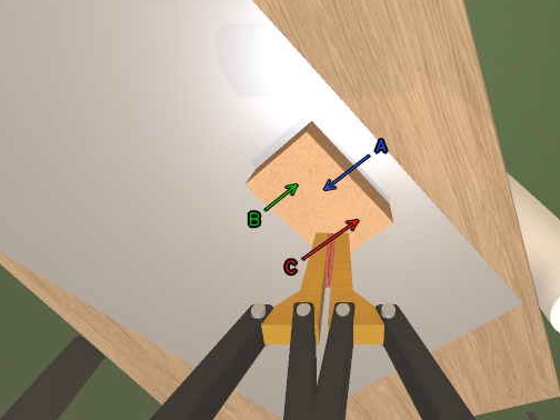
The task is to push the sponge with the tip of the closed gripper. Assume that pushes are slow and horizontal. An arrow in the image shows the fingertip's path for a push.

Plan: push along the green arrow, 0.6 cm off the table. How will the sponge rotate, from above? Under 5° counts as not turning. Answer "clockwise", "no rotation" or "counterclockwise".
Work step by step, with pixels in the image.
The push goes from (265, 209) to (296, 185).
In the image, it goes mostly right.
The center of mass is at (322, 195). Projected to the push's height, it's at (323, 190).
The push's line passes above the center of mass.
Pushing right, above the center of mass, turns it clockwise.
Answer: clockwise
